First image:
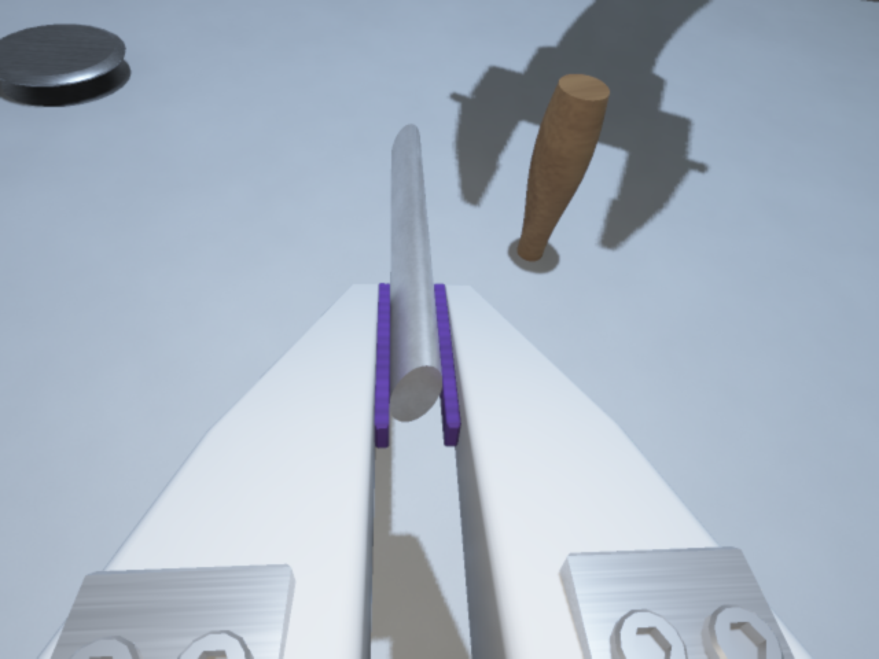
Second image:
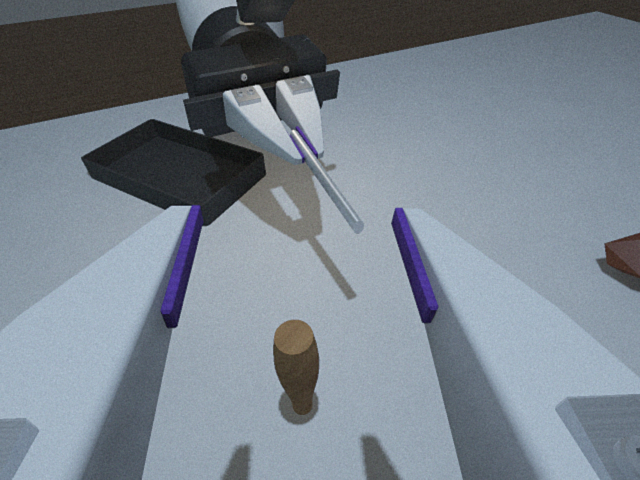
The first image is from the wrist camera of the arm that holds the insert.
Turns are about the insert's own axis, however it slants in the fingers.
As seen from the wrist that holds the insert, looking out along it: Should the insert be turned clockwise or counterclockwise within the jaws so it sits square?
Counterclockwise
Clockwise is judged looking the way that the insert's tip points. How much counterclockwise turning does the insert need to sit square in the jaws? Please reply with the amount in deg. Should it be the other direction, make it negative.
16
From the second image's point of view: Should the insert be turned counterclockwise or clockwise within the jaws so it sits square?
Clockwise
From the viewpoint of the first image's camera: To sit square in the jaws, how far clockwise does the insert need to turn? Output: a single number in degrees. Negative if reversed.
-16
